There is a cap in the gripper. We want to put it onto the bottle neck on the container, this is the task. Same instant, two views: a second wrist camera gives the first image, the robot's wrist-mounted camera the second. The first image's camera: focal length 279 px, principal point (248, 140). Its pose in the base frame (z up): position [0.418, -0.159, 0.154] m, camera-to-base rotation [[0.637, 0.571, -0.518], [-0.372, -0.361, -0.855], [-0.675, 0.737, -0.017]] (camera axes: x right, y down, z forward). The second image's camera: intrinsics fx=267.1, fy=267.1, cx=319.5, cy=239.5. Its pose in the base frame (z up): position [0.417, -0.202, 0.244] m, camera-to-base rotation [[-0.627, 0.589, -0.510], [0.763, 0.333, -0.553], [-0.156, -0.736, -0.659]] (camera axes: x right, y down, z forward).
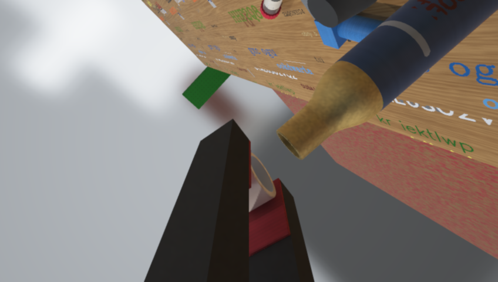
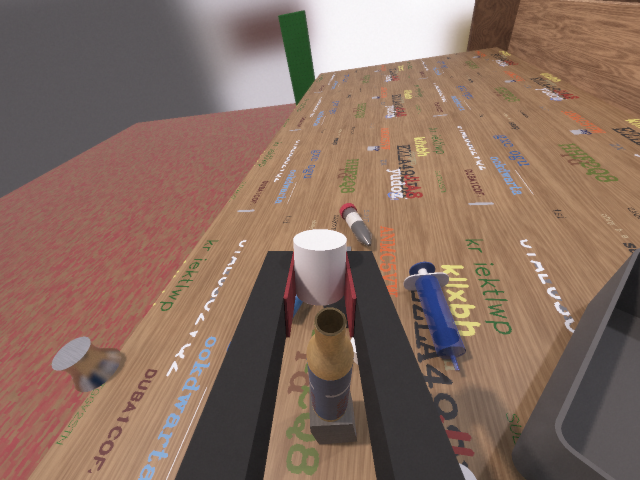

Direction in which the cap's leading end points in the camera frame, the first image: [0.82, -0.53, -0.23]
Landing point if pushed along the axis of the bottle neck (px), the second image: (320, 310)
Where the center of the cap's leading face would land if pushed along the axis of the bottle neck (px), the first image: (289, 150)
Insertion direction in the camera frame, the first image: [0.76, -0.64, 0.06]
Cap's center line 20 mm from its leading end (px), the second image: (320, 246)
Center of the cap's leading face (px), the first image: (261, 173)
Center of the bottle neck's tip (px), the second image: (330, 320)
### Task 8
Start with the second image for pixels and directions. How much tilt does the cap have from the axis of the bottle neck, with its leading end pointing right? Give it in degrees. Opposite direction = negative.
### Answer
-1.2
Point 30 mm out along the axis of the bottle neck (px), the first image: (223, 201)
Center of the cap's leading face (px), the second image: (320, 291)
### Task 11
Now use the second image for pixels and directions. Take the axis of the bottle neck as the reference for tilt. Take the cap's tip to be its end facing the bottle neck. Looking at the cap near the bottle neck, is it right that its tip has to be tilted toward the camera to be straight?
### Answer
No
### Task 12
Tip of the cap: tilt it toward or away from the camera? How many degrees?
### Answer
Away, 18.0°
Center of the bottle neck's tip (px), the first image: (288, 145)
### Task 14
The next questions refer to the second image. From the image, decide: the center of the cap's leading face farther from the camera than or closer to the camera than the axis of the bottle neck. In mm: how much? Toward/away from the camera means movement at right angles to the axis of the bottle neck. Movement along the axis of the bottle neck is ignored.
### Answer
Farther, 5.3 mm
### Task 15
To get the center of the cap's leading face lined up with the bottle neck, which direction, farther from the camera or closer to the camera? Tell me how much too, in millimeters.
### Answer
Closer, 5.3 mm
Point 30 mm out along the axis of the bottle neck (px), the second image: (330, 273)
